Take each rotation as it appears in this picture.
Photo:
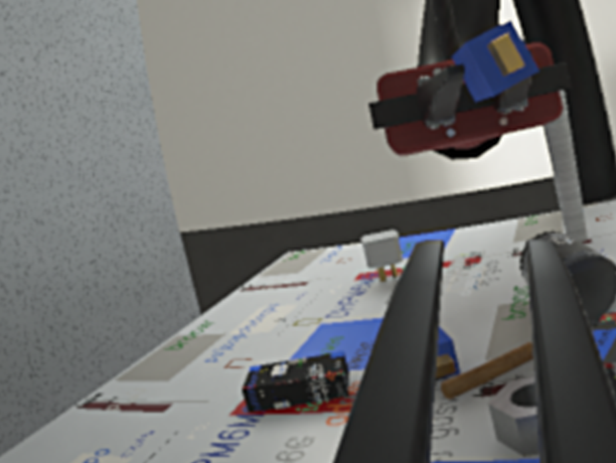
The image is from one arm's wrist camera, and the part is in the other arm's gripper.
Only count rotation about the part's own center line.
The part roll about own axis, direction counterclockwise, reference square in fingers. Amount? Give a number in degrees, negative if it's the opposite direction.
+17
